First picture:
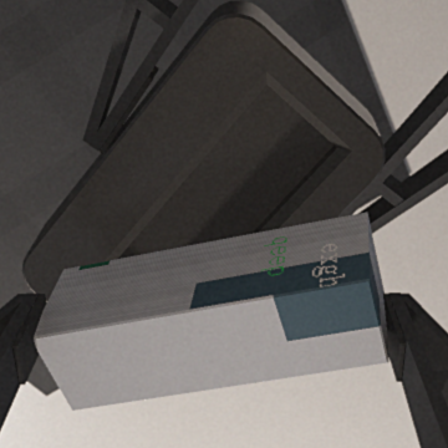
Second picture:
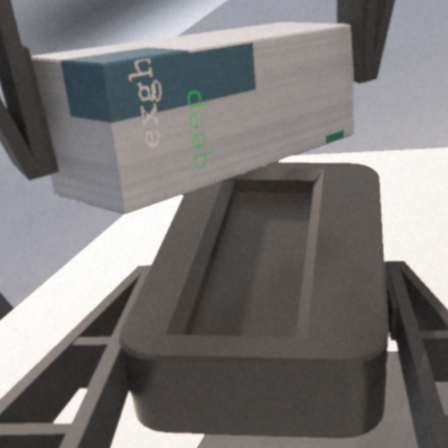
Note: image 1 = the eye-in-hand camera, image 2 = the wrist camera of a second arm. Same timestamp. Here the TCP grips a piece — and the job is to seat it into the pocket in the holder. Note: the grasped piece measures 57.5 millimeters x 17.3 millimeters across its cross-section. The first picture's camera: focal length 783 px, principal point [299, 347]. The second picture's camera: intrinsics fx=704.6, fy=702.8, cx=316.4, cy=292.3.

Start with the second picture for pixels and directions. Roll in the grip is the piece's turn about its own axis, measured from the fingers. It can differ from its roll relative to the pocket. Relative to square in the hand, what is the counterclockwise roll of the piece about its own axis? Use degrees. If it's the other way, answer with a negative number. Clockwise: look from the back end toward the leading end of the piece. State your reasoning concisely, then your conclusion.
Across its leading end, its midline runs from [88, 205] to [319, 130]
Square in the fingers, that would run from [64, 195] to [346, 135]
So it's rolled about 16° counterclockwise
=> 16
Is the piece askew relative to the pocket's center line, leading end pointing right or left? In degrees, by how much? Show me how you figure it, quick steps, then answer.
Leading end at [222, 162]
20 mm back along its center line: [212, 44]
If it were straight, that would be at [212, 48]
The difference has a component of 0.0 px left
At about 6.11 px/mm, that's 0.0 / 6.11 = 0.0 mm
Its back end leans asin(0.0 / 20) = 0° that way
=> 0 deg
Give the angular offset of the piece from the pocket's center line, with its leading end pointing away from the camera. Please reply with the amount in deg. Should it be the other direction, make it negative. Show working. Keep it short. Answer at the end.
Leading end at [222, 162]
20 mm back along its center line: [212, 44]
If it were straight, that would be at [212, 48]
The difference has a component of 5.1 px farther from the camera
At about 1.65 px/mm, that's 5.1 / 1.65 = 3.1 mm
Its back end leans asin(3.1 / 20) = 9° that way, so its leading end points closer to the camera
=> -9
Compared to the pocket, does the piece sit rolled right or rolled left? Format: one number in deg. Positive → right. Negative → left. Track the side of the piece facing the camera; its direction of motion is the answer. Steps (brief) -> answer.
Across its leading end, its midline runs from [88, 205] to [319, 130]
Matched to the pocket, that would run from [187, 215] to [245, 126]
So it's rolled about 34° left
=> -34
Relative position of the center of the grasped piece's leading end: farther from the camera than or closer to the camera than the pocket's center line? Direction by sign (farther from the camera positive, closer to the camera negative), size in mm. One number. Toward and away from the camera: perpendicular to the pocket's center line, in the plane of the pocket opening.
1.1
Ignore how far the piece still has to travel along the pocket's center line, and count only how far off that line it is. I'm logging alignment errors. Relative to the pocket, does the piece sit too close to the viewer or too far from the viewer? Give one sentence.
It sits too far from the viewer.
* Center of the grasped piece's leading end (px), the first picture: [224, 279]
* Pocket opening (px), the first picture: [205, 228]
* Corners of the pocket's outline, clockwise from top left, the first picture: [267, 87], [338, 151], [154, 346], [85, 298]
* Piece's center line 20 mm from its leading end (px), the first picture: [209, 347]
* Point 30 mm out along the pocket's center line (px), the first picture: [194, 299]
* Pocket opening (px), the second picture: [259, 236]
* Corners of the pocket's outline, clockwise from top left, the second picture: [235, 171], [314, 172], [294, 329], [181, 327]
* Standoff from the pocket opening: 15.1 mm
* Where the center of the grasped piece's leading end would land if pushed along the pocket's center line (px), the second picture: [229, 235]
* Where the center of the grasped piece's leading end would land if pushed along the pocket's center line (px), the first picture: [227, 246]
